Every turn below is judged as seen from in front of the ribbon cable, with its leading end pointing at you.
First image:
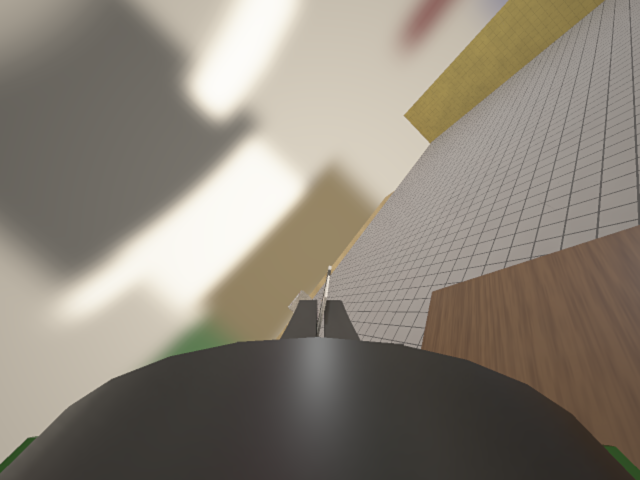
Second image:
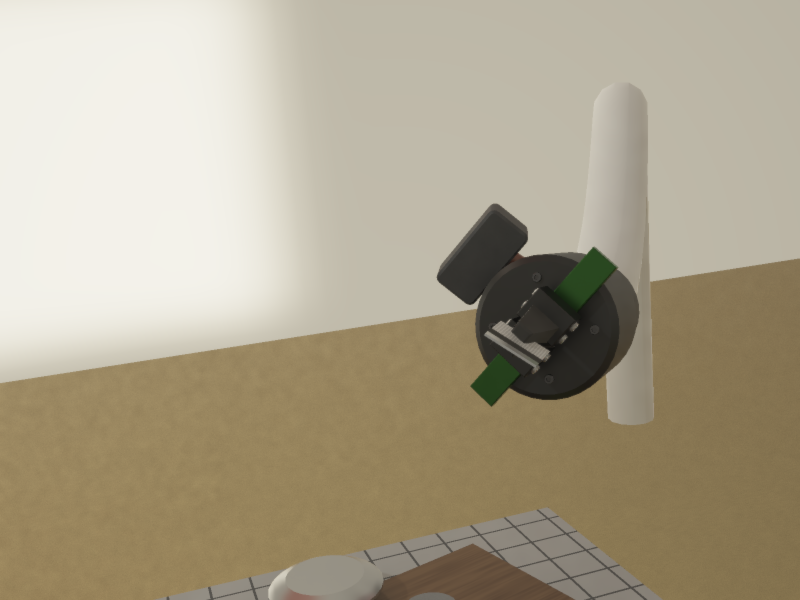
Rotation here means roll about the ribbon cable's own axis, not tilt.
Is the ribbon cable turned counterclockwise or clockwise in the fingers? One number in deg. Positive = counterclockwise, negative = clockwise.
10

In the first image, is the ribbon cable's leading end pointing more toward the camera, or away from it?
Away

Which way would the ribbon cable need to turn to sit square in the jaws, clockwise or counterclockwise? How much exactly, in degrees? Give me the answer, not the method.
Clockwise, 10°
